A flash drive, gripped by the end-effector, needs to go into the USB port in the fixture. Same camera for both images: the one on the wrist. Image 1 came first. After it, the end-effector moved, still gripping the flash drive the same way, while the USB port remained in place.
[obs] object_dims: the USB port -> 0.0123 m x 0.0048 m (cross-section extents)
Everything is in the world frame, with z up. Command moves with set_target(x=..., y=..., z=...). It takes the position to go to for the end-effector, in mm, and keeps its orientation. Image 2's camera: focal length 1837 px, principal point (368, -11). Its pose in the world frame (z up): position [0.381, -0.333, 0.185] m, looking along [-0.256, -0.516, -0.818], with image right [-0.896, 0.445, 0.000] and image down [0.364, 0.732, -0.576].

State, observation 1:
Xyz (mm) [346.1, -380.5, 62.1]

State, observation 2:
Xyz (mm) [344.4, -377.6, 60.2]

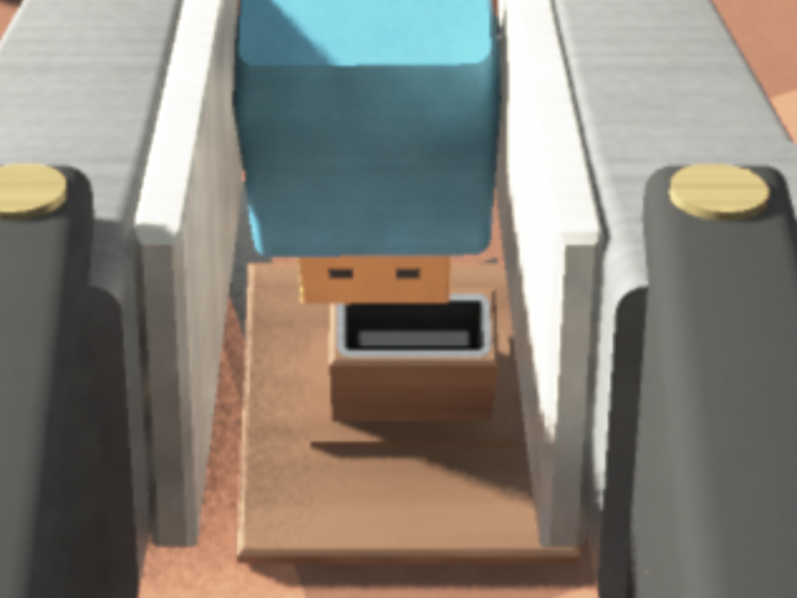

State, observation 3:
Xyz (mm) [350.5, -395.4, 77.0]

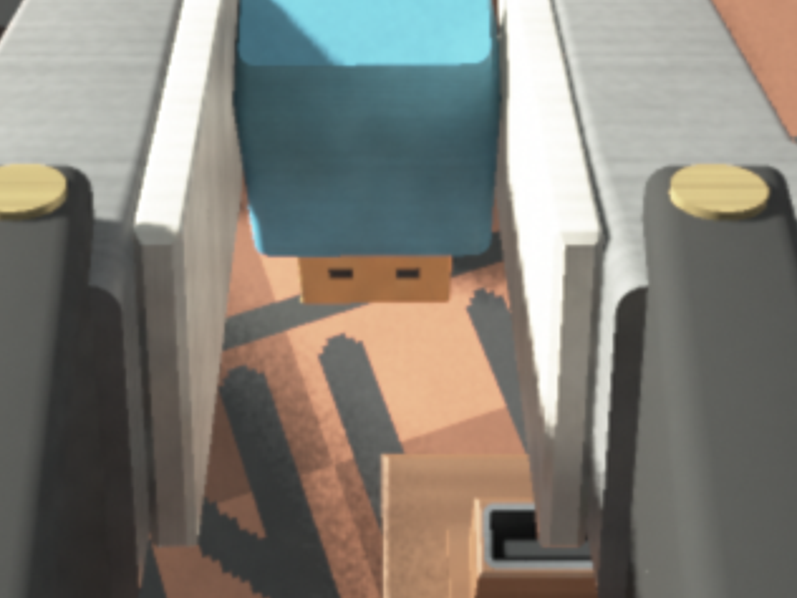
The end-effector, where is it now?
[350.5, -395.4, 77.0]
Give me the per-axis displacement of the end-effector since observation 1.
[4.4, -14.9, 14.9]
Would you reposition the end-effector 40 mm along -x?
set_target(x=310.5, y=-395.4, z=77.0)
